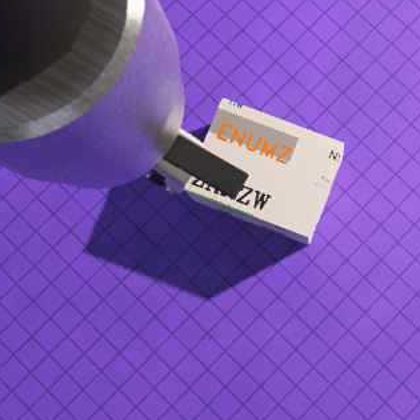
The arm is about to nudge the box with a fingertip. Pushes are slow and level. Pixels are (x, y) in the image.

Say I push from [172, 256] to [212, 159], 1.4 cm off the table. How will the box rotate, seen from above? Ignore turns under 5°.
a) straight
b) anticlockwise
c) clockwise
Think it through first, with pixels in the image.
In the image, it goes mostly up.
The center of mass is at [267, 173].
The push's line passes left of the center of mass.
Pushing up, left of the center of mass, turns it clockwise.
Answer: c
